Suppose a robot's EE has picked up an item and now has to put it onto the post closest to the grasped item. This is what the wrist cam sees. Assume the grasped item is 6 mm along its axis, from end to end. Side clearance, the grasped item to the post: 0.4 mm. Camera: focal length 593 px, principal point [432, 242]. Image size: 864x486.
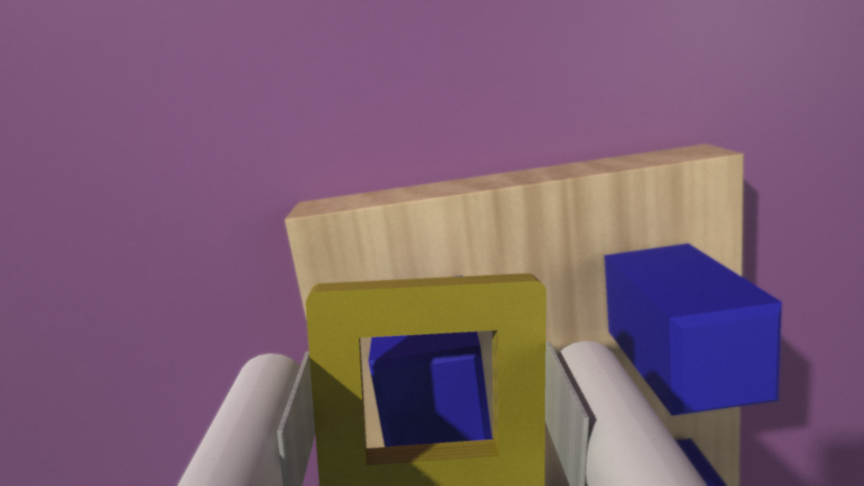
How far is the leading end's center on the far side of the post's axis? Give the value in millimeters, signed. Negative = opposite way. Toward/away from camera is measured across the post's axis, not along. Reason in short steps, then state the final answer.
Leading end at [428, 384], post at [432, 407]
Gap along the axis ≈ 11.3 mm
Pushed straight on, it lands at [426, 358]
Its miss has a component of 48.8 px to the near side
Scale that way ≈ 3.97 px/mm
Offset = 48.8 / 3.97 = 12.3 mm
Answer: -12.3
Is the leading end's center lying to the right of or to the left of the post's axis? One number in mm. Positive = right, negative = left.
-0.5
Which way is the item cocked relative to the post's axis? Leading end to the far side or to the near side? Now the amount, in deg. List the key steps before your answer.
Leading end at [428, 384]
10 mm back along its center line: [432, 407]
If it were straight, that would be at [430, 412]
The difference has a component of 4.1 px to the near side
At about 4.7 px/mm, that's 4.1 / 4.7 = 0.9 mm
Its rear end leans asin(0.9 / 10) = 5° that way, so its leading end points to the far side
Answer: Far side, 5°
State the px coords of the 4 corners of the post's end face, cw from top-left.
[378, 371], [473, 358], [484, 440], [393, 453]
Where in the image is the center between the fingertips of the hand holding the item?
[429, 384]
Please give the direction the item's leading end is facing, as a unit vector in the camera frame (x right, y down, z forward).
[-0.08, -0.20, 0.98]
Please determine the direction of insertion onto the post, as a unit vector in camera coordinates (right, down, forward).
[-0.04, -0.28, 0.96]
